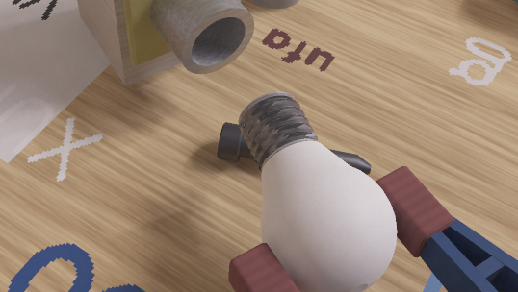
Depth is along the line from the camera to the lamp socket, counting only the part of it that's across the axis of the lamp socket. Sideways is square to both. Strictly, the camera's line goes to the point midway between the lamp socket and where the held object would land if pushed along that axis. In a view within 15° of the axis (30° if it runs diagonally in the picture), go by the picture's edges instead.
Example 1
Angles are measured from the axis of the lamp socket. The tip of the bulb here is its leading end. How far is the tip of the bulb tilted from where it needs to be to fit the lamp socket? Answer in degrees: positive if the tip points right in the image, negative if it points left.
+9.6°

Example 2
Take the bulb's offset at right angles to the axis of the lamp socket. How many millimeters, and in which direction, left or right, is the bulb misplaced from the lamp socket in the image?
2 mm, left

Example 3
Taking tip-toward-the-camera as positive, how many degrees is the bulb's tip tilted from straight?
-5.2 degrees

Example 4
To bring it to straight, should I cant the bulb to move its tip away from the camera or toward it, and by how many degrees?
Tip toward the camera, 5.2°
